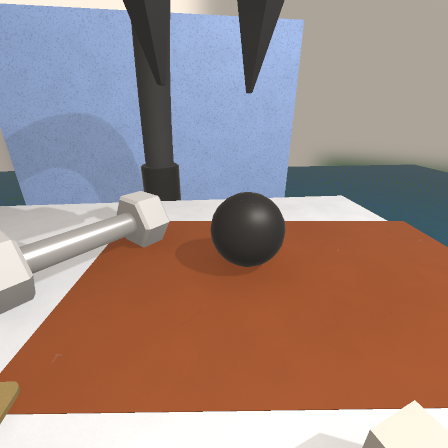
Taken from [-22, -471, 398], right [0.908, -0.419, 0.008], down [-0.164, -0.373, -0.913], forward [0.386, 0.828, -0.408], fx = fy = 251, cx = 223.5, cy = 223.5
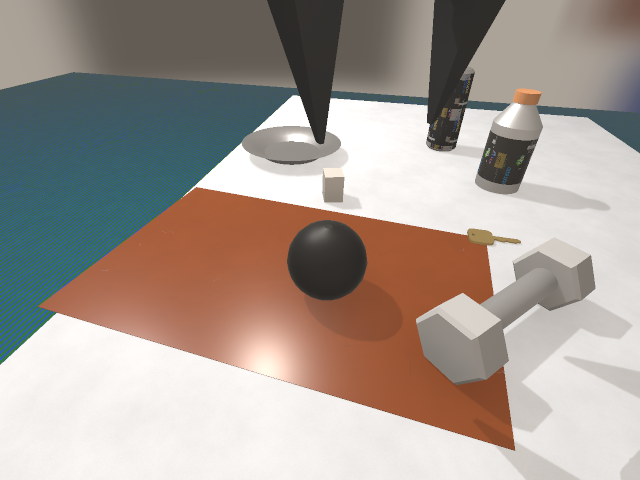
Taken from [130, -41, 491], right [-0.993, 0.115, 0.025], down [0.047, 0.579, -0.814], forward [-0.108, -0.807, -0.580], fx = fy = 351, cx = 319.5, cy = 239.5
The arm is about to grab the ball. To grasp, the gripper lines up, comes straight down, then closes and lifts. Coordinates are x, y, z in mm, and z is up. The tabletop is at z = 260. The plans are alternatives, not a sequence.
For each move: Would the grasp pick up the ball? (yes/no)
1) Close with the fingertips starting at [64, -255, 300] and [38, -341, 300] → no
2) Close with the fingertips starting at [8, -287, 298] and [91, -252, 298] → no
